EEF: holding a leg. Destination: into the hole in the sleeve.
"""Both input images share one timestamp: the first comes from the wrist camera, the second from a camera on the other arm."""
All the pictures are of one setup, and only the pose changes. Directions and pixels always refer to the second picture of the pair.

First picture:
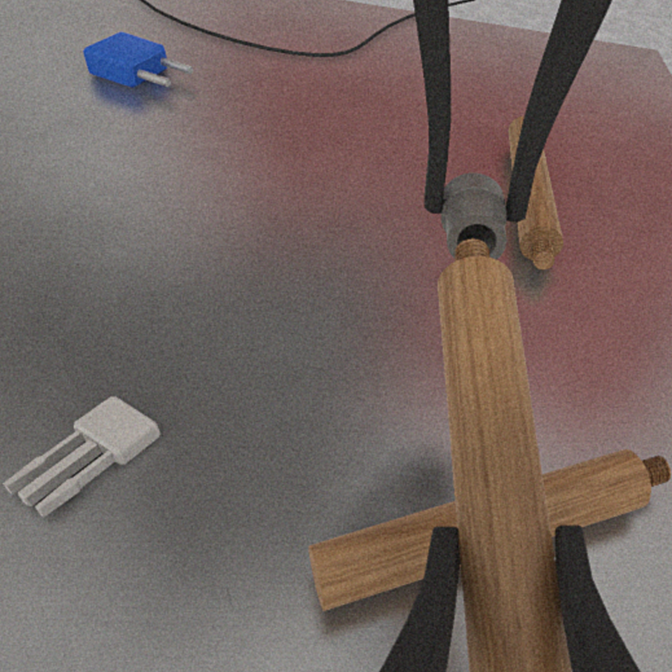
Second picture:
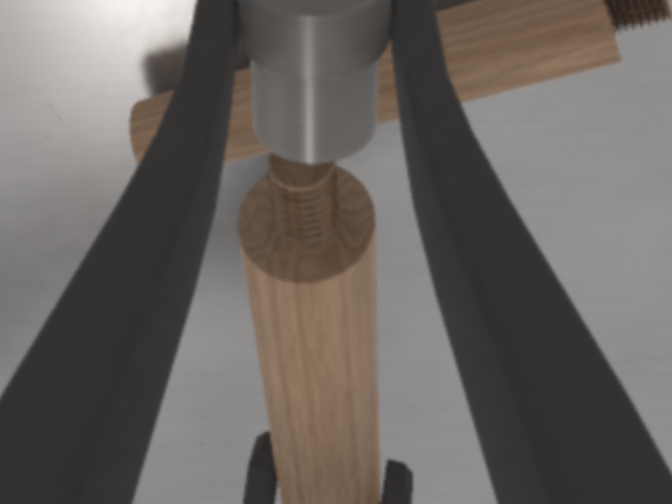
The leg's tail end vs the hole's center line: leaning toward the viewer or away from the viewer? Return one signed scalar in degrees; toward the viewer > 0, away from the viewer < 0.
-11
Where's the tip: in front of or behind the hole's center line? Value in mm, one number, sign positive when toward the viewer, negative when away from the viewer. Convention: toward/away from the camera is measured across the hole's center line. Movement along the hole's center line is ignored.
0.5
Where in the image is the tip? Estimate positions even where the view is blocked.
[301, 159]

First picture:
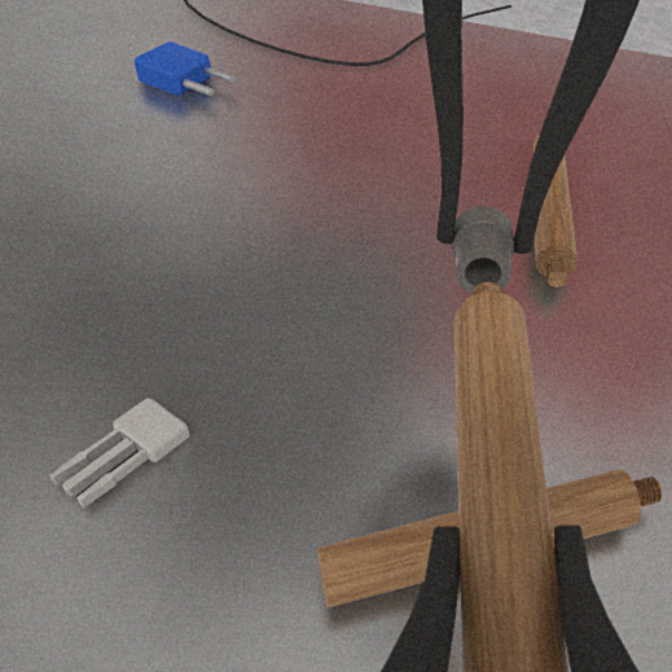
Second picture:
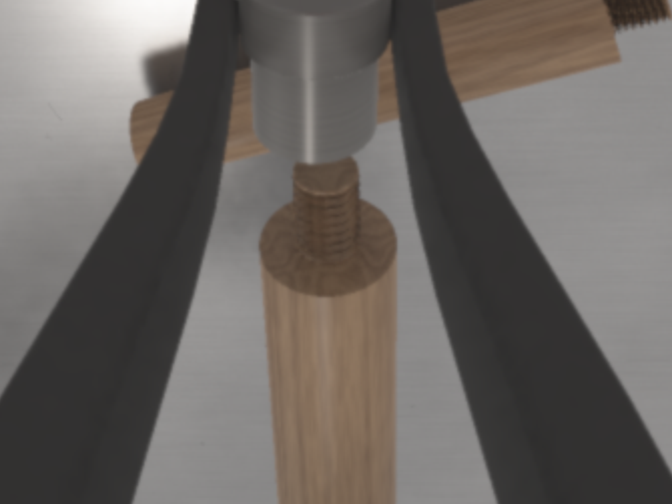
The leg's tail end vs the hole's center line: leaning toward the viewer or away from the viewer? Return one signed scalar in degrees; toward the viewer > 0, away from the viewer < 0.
2
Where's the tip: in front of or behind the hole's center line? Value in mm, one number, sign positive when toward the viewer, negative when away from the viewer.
-1.1
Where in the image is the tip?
[325, 168]

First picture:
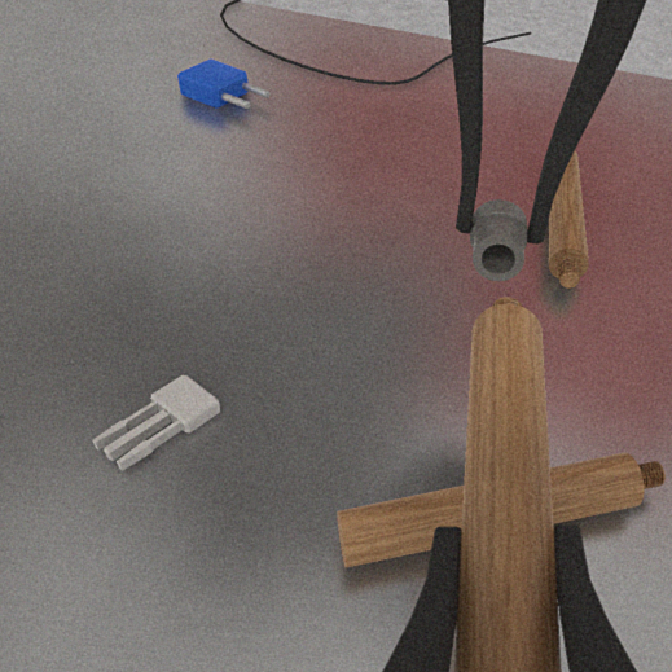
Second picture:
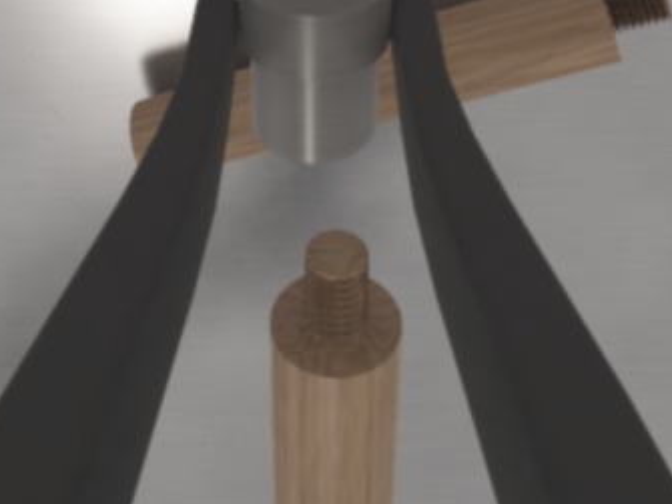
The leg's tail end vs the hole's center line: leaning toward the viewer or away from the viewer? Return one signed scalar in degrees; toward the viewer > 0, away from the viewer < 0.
3
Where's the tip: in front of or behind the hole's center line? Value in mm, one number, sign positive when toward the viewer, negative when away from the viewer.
-2.0
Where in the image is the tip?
[336, 251]

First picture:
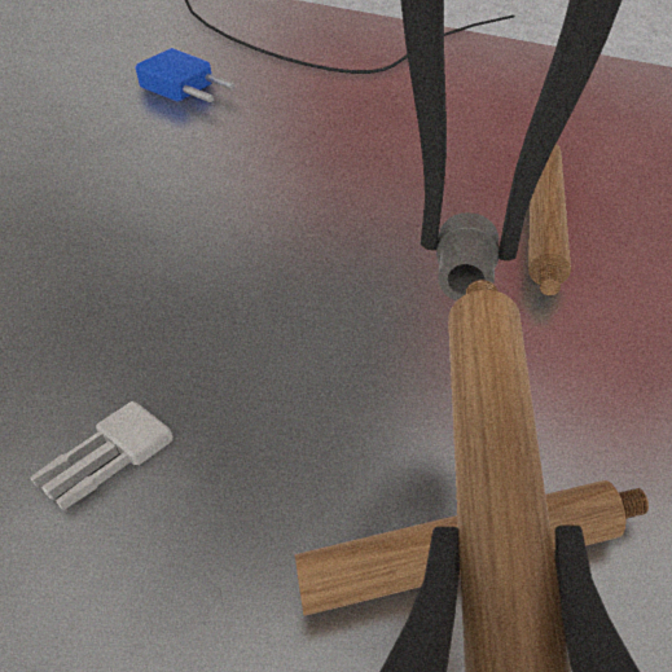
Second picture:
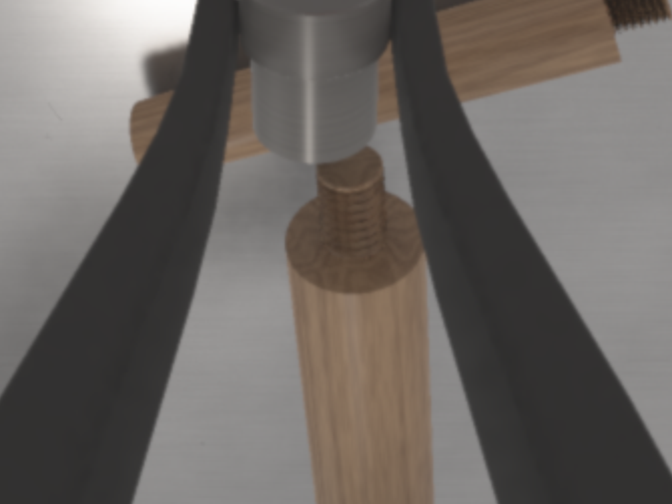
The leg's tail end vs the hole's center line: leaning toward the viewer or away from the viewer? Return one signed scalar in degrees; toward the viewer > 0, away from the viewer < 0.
1
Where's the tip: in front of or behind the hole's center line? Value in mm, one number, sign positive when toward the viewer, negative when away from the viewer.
0.7
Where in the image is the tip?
[349, 163]
